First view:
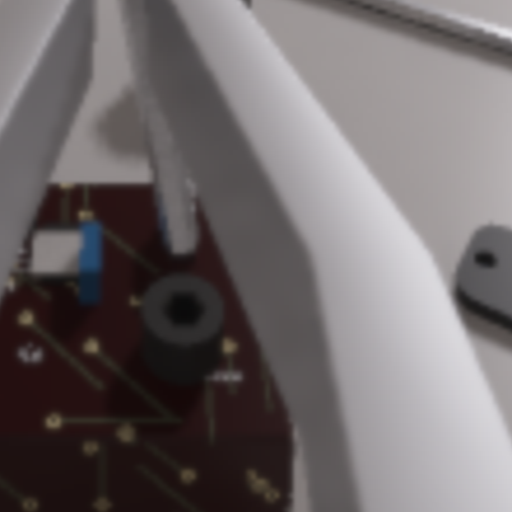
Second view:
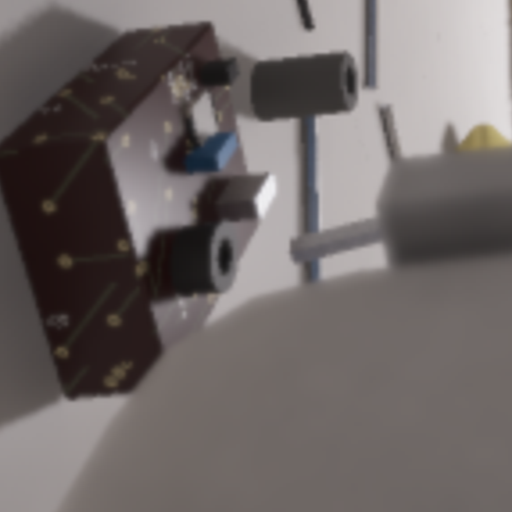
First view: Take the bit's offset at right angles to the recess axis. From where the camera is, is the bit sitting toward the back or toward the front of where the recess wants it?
front
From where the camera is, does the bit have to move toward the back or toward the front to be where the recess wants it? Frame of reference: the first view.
back
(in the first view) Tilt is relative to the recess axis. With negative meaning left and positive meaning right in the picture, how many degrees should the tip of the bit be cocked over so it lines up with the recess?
-9°
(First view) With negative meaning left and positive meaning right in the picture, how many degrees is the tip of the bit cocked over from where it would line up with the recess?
9°
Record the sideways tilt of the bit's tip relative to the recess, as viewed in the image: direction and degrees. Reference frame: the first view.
Right, 9°
